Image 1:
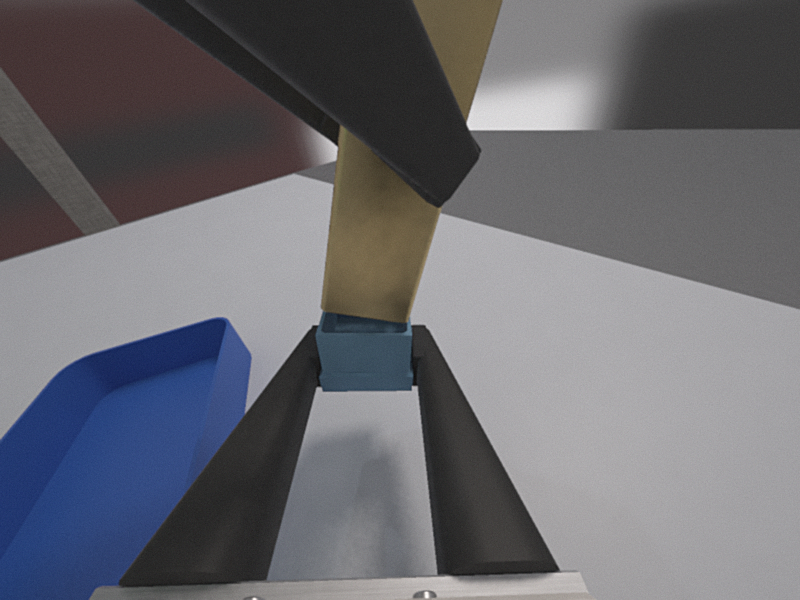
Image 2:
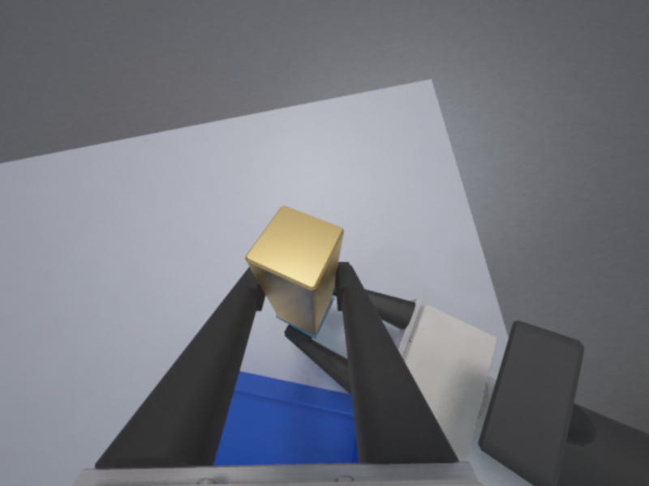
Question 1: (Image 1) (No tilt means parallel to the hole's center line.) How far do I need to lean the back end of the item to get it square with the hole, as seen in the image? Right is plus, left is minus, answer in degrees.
-12°

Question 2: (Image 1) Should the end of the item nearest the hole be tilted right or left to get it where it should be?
right

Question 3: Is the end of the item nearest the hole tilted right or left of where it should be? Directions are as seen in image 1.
left

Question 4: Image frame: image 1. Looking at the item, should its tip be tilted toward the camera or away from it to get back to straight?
away

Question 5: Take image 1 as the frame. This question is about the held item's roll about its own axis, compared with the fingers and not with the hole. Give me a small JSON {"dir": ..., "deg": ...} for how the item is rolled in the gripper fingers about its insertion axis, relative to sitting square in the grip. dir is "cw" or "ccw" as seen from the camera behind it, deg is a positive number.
{"dir": "cw", "deg": 25}

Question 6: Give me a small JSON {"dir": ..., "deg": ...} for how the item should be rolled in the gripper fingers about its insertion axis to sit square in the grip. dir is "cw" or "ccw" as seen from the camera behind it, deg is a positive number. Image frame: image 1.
{"dir": "ccw", "deg": 25}

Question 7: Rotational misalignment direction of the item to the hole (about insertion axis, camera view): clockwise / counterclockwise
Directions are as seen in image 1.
counterclockwise
